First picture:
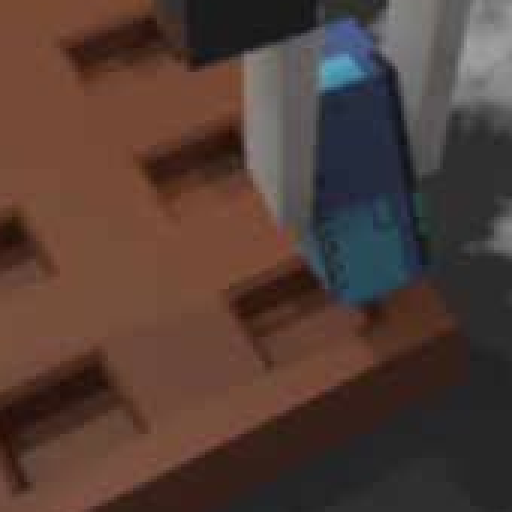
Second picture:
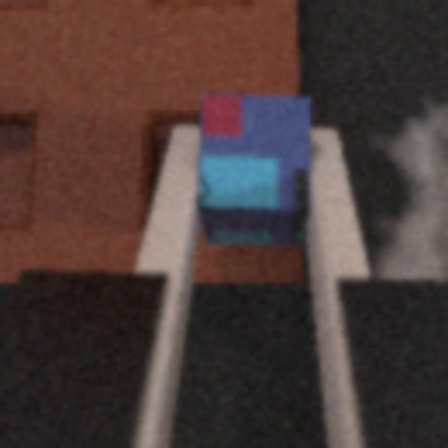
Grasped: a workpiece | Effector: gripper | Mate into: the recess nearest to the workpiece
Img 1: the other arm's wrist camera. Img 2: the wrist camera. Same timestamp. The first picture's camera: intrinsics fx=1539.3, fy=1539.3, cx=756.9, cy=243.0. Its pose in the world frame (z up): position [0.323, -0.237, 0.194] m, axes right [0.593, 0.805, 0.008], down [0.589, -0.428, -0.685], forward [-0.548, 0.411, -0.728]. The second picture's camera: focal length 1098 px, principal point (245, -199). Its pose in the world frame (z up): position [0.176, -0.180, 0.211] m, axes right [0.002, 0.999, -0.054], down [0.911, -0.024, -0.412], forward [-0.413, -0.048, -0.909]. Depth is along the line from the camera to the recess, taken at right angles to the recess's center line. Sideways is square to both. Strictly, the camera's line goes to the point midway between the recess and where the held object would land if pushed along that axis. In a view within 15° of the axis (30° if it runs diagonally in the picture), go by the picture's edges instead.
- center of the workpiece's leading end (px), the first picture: (368, 265)
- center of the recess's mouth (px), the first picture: (301, 303)
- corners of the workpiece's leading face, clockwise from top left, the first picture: (303, 257), (392, 221), (434, 274), (342, 313)
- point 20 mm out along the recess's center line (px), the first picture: (273, 213)
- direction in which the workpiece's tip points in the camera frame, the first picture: [-0.01, 0.74, 0.67]
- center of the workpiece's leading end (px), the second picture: (254, 196)
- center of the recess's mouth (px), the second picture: (197, 168)
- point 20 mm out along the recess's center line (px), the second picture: (185, 155)
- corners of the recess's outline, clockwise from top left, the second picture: (149, 118), (246, 117), (246, 221), (146, 221)
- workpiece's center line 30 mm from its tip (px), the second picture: (254, 163)
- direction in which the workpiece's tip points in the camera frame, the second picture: [0.00, 0.48, 0.88]
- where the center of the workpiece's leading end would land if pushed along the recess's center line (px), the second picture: (255, 200)
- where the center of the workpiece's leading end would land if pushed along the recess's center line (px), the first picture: (375, 294)
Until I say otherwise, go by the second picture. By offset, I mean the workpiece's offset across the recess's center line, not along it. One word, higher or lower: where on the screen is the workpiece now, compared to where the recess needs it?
lower
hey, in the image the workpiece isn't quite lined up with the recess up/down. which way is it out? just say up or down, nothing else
down
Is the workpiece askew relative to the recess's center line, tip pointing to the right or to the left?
left
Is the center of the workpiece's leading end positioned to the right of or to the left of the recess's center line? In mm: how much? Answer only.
right, 10.1 mm
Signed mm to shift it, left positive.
10.1 mm
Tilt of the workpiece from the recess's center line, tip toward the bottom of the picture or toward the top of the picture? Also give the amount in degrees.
down, 4°
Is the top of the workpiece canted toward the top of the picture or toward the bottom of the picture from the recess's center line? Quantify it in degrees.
up, 4°
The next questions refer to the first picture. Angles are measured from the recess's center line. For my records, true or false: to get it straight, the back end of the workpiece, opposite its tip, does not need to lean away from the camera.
True
